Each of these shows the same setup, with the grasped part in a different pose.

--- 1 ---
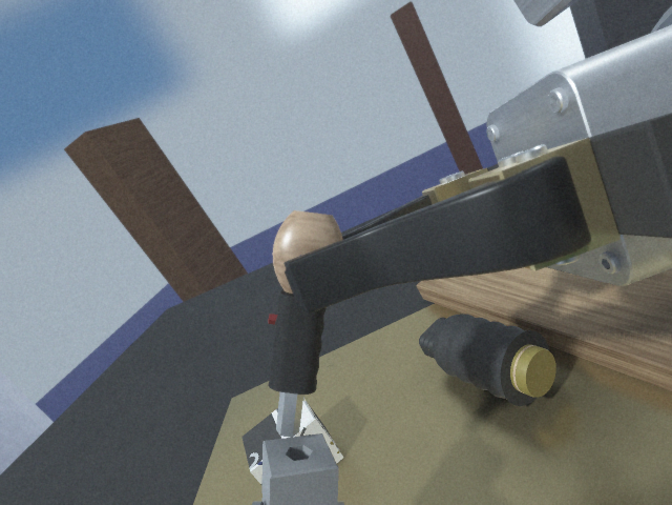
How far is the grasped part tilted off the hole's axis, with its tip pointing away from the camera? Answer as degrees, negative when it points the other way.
1.2
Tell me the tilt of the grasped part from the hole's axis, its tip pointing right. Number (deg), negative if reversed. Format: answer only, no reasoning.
-5.1
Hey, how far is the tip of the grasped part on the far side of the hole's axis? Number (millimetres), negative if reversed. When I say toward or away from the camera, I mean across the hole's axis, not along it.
7.1
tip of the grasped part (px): (287, 431)
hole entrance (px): (298, 452)
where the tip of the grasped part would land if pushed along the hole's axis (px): (287, 437)
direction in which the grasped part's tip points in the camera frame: [-0.12, 0.99, 0.10]

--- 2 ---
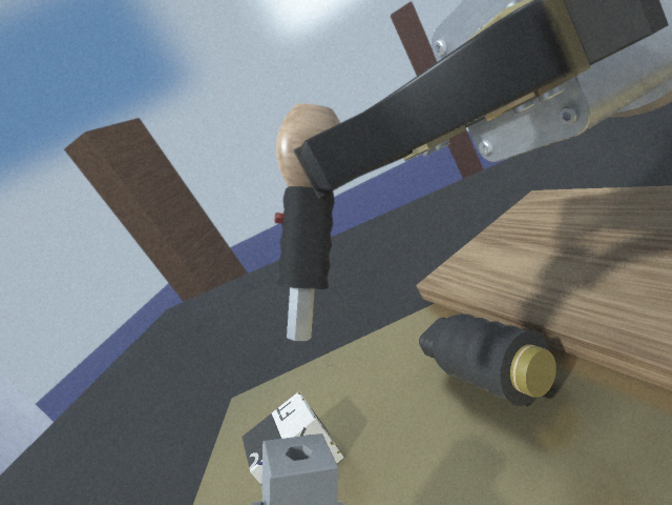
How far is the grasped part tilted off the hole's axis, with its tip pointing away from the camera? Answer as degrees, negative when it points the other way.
-3.8
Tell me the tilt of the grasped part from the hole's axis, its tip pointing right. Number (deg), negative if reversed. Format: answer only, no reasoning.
-2.5
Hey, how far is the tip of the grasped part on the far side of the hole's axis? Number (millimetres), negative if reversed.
4.1
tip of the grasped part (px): (298, 338)
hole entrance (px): (298, 452)
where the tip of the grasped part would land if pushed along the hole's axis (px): (296, 443)
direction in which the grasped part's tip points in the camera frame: [-0.07, 1.00, 0.01]

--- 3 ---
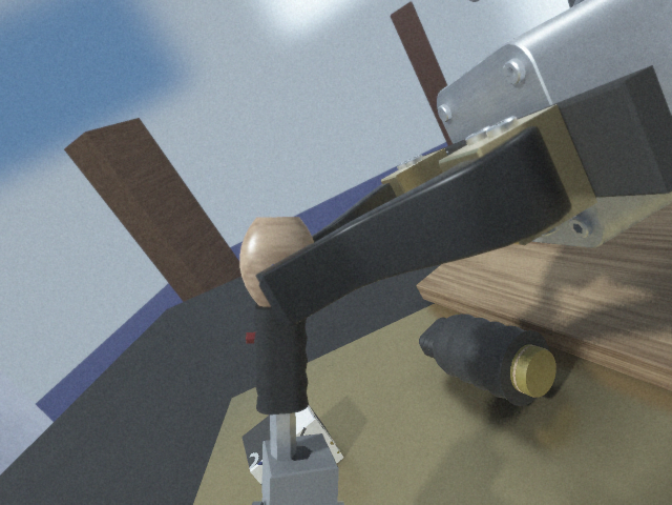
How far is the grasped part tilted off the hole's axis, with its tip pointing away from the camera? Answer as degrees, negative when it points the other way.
0.3
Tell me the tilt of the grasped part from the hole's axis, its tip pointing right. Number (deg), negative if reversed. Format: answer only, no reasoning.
2.5
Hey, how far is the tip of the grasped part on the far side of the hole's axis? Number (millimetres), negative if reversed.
-0.9
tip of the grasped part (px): (283, 453)
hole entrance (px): (298, 452)
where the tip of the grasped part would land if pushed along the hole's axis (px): (283, 455)
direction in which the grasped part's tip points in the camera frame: [0.01, 1.00, 0.09]

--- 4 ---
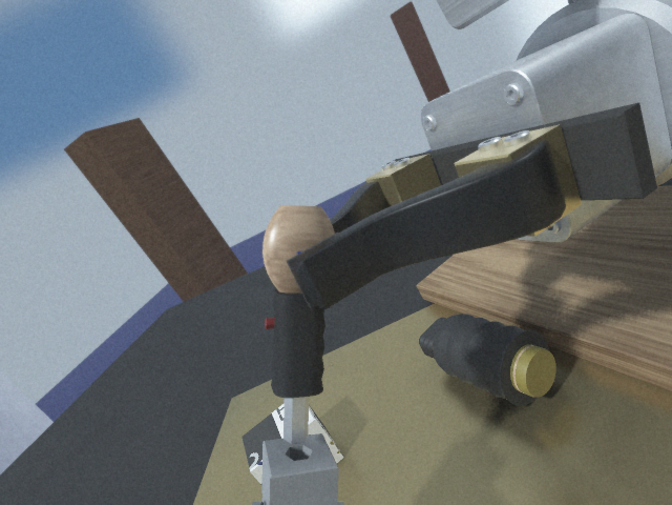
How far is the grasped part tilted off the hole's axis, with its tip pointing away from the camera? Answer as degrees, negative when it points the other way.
0.0
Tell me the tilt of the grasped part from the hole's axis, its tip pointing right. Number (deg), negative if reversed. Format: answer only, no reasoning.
0.0
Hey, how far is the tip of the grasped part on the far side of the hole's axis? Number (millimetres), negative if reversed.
1.5
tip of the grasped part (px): (295, 437)
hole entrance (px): (298, 452)
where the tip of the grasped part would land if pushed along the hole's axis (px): (295, 449)
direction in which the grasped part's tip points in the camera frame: [-0.03, 1.00, 0.08]

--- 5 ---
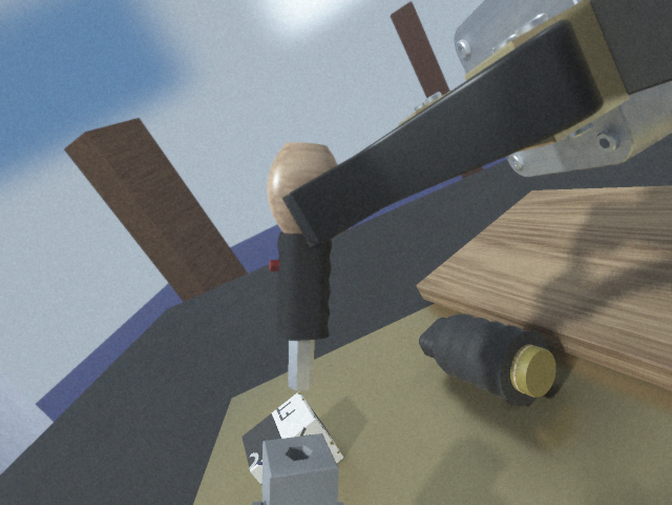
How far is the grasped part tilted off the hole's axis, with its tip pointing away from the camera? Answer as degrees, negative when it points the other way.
0.0
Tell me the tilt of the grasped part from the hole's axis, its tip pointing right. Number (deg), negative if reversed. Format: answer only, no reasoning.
0.0
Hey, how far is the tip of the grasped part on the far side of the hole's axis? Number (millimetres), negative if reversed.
0.0
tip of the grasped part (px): (300, 385)
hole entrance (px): (298, 452)
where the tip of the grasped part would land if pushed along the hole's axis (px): (299, 452)
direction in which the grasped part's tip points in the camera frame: [-0.03, 1.00, 0.08]

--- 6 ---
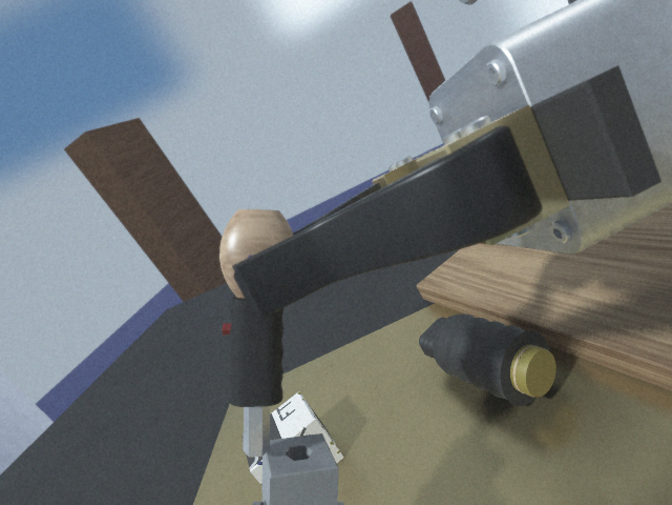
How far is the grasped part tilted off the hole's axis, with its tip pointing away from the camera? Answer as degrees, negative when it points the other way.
-3.1
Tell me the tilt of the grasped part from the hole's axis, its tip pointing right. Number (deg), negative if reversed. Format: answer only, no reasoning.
0.5
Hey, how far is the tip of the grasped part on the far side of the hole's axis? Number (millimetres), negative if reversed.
-1.3
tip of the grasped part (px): (256, 450)
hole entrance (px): (298, 452)
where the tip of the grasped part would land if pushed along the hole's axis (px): (256, 457)
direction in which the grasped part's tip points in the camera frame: [-0.02, 1.00, 0.03]

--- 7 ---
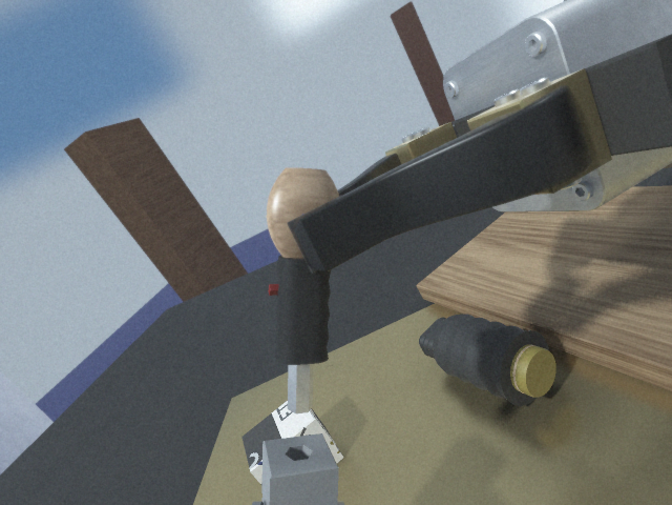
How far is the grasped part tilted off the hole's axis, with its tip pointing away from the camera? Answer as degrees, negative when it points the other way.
0.0
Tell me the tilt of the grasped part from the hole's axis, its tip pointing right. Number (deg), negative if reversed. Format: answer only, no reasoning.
0.0
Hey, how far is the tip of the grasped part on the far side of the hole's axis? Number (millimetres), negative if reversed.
0.0
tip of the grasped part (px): (299, 408)
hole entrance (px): (298, 452)
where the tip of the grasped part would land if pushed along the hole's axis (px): (298, 452)
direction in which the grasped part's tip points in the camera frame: [-0.03, 1.00, 0.08]

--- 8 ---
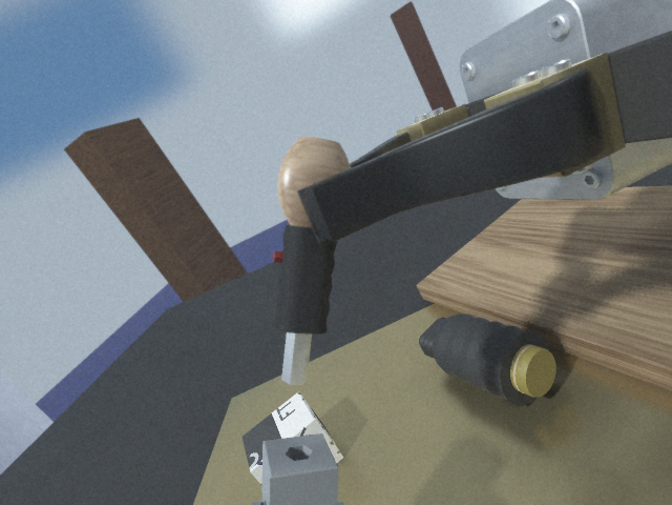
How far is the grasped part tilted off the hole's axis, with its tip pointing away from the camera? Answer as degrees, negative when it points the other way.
-1.4
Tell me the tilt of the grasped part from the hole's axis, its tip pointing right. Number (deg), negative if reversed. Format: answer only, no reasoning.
-4.8
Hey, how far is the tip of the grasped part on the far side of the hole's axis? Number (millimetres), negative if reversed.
-0.3
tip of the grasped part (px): (294, 380)
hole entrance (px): (298, 452)
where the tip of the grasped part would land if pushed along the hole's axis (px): (292, 453)
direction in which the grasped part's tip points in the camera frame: [-0.11, 0.99, 0.05]
